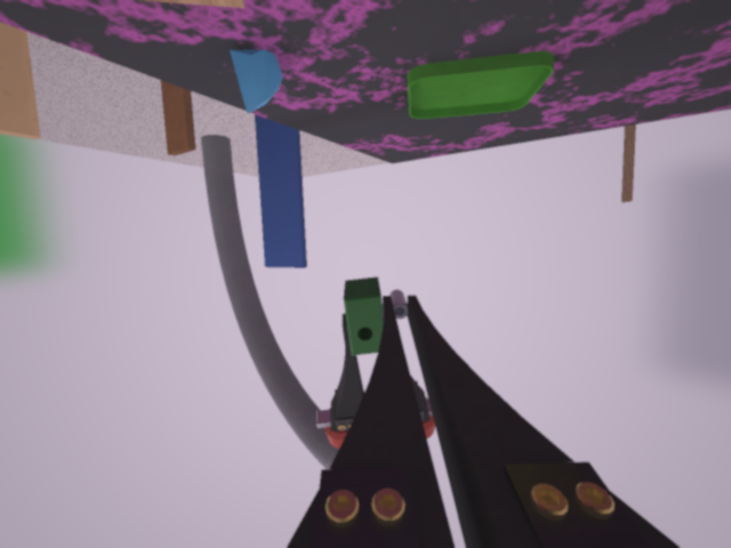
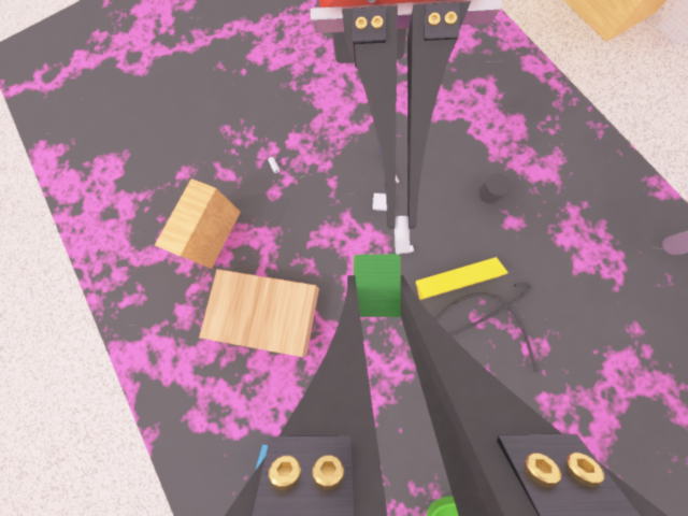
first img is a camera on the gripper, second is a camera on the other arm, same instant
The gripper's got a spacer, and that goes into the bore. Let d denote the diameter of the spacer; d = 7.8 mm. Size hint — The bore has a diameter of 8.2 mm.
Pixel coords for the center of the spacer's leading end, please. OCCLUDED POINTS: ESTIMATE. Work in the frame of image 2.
(402,252)
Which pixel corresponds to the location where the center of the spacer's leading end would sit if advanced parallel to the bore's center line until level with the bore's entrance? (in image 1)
(396,295)
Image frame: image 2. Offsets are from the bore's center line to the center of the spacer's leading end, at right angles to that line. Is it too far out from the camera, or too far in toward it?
Too far out from the camera, 22.7 mm.
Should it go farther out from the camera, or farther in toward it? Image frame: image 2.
Farther in toward the camera, 22.7 mm.
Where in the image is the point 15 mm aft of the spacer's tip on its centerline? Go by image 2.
(401,226)
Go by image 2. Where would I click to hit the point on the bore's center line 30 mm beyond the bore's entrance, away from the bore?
(373,193)
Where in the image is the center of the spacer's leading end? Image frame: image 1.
(396,296)
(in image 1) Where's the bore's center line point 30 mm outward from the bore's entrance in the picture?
(366,366)
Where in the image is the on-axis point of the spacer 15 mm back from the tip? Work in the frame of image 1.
(399,307)
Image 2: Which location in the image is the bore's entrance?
(373,254)
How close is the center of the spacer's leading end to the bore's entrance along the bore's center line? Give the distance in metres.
0.0010 m
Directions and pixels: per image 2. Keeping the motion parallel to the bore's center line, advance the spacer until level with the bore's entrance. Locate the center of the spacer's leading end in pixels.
(402,254)
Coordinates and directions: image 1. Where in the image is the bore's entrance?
(365,334)
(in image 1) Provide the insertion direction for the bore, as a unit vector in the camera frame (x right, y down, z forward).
[-0.02, -0.33, 0.95]
